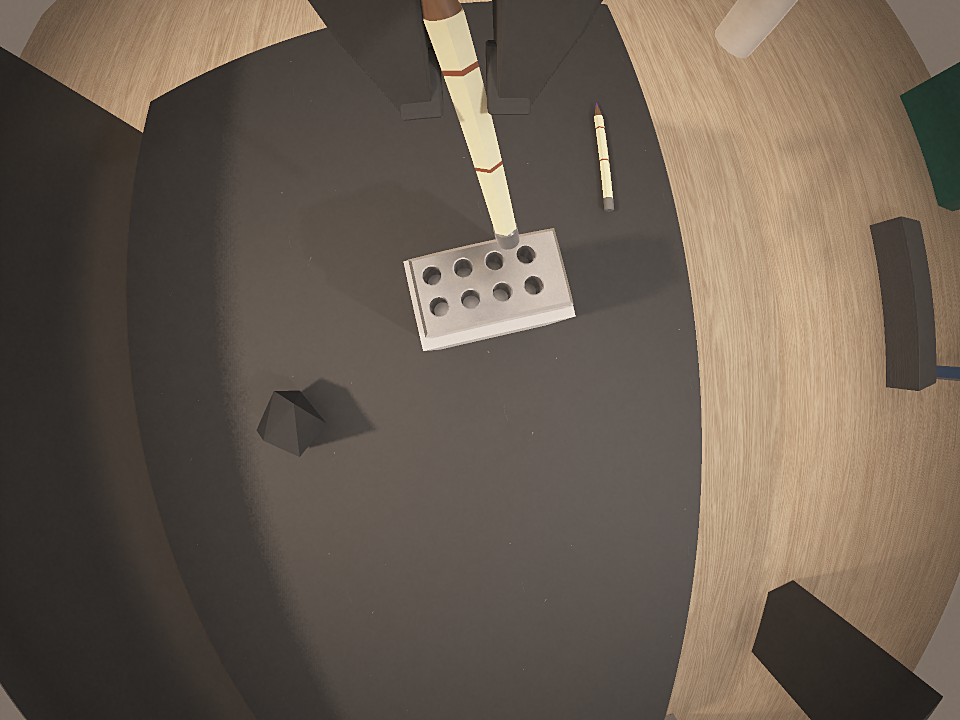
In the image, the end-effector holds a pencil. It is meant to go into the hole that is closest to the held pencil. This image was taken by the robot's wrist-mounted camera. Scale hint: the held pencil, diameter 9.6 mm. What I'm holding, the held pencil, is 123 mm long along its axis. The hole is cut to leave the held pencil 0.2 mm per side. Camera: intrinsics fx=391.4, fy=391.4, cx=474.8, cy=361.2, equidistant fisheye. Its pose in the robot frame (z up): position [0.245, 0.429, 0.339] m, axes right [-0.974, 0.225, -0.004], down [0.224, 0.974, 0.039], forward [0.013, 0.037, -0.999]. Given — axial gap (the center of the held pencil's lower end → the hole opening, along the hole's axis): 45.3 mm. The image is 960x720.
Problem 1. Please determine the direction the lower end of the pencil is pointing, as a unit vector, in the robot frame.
[-0.13, 0.27, -0.95]
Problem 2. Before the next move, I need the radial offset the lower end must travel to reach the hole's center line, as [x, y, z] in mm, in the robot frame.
[3.2, -2.2, 0.0]
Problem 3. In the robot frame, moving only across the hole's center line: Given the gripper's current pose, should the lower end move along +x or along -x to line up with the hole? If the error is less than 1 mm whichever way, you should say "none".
+x
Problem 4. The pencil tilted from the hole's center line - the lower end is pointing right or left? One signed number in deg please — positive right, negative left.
11
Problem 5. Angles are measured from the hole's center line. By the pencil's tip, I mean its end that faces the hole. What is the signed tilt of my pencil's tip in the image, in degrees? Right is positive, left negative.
11°
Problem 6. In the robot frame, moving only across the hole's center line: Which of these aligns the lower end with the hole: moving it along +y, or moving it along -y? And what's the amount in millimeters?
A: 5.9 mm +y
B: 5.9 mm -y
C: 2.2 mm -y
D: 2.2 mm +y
C
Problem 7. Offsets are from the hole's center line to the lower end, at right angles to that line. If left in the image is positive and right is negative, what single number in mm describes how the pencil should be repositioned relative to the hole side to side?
+3.6 mm
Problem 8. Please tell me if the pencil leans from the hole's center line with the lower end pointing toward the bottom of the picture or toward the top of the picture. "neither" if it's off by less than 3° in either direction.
down
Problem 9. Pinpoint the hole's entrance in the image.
(494, 260)
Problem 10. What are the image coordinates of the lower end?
(508, 240)
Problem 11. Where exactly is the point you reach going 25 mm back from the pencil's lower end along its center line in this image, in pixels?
(500, 207)
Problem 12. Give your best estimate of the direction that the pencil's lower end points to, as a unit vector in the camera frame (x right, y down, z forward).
[0.20, 0.20, 0.96]
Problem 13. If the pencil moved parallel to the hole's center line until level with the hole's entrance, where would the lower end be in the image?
(501, 263)
